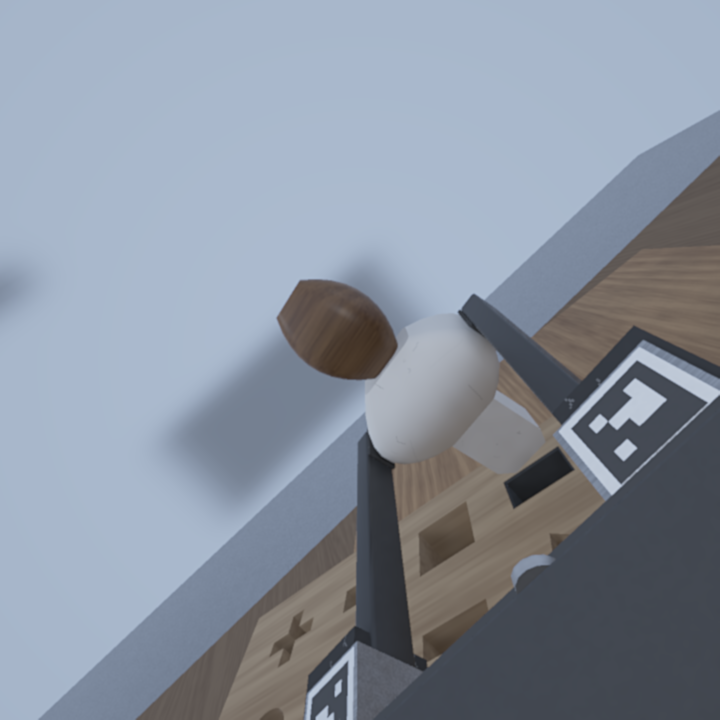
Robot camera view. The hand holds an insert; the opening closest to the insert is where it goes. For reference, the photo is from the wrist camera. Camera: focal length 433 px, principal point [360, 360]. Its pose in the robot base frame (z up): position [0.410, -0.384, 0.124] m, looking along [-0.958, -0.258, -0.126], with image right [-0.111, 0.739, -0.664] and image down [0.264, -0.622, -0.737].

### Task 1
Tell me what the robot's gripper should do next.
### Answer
Tilt the insert's rear end 15° right and 7° farther from the camera, pivoting on its lower end. Move the insert 3.3 mm left and 2.0 mm closer to the camera. Then slide it straight in.
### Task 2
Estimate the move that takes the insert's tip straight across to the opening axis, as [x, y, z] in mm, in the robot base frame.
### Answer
[2.4, -3.0, 0.0]
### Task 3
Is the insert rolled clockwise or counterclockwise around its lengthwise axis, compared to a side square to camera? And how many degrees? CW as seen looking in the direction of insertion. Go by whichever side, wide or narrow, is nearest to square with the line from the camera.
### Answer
Clockwise, 16°
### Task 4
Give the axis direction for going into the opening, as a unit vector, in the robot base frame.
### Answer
[0.00, 0.00, -1.00]
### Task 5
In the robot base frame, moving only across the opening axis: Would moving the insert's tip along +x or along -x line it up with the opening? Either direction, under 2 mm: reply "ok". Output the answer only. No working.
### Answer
+x
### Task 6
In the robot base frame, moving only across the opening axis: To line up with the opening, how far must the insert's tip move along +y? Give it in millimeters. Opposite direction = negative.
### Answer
-3.0
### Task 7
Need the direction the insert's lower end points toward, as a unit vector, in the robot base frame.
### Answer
[-0.15, 0.24, -0.96]
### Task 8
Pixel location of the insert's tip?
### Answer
[525, 449]
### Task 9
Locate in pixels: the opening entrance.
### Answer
[536, 476]
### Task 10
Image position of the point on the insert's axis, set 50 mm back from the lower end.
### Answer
[407, 374]
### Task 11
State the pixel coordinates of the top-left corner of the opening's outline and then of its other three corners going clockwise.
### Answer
[505, 482], [556, 448], [572, 469], [514, 506]
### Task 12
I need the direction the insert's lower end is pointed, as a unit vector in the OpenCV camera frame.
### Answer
[0.83, 0.52, 0.20]
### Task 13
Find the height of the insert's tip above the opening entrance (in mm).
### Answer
9.0 mm
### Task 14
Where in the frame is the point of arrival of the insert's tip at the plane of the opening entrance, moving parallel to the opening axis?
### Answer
[541, 468]
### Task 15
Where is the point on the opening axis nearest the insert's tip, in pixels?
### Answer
[520, 457]
